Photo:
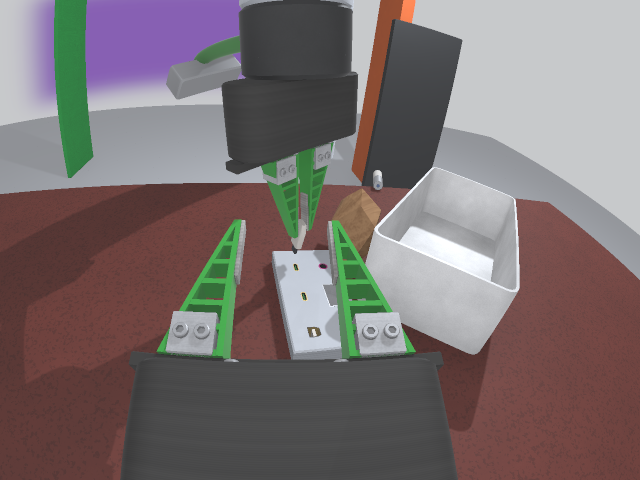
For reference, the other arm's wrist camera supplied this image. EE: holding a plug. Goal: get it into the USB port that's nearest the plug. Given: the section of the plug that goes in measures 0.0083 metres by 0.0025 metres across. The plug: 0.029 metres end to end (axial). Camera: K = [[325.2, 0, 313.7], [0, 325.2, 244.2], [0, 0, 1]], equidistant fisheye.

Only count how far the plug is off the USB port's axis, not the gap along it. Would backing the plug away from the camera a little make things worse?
Yes
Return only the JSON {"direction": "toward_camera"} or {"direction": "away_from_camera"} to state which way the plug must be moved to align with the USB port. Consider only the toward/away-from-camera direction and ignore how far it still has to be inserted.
{"direction": "toward_camera"}
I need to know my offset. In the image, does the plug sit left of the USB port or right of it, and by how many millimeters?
Left of it, 3.2 mm
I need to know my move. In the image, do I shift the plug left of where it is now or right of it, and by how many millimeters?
Right of it, 3.2 mm
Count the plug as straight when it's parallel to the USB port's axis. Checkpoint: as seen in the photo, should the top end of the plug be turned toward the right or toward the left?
left
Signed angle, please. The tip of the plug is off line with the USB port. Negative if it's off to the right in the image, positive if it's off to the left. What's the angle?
8.7°
